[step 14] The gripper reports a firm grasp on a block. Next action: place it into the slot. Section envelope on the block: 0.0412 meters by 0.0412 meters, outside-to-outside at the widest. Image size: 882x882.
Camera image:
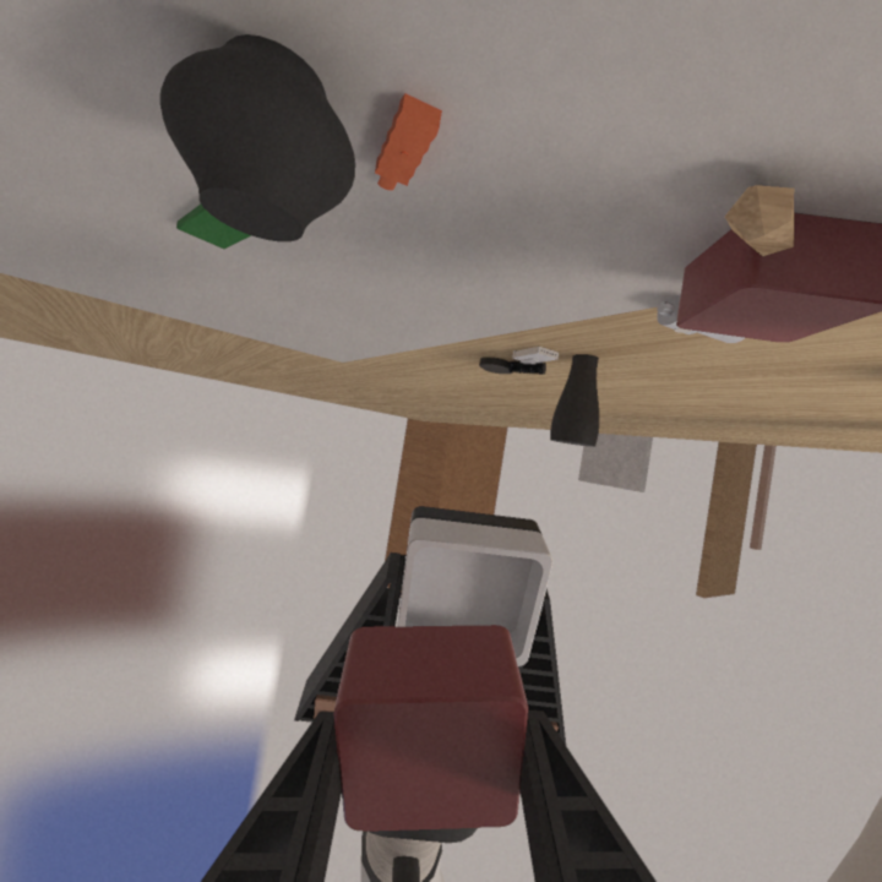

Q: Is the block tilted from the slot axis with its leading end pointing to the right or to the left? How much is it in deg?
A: left, 1°
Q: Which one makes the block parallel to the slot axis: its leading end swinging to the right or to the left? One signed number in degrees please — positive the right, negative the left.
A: +1
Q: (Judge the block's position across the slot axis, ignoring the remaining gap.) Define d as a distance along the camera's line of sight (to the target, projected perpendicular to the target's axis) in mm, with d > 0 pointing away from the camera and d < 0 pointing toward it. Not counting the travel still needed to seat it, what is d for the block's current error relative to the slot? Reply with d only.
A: -3.0
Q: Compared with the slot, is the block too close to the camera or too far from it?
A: Too close
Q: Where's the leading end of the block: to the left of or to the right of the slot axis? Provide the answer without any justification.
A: left
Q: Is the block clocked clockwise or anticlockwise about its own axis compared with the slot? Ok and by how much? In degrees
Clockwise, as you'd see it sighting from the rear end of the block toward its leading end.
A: anticlockwise, 7°
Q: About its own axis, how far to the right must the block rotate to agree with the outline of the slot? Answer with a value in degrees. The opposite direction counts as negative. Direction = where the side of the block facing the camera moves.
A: +7
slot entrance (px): [471, 606]
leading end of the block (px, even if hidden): [430, 685]
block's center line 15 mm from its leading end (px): [431, 739]
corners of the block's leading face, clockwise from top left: [352, 627], [508, 625], [500, 737], [360, 740]
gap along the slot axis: 34.0 mm
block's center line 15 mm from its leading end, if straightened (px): [429, 739]
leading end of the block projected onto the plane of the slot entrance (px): [432, 601]
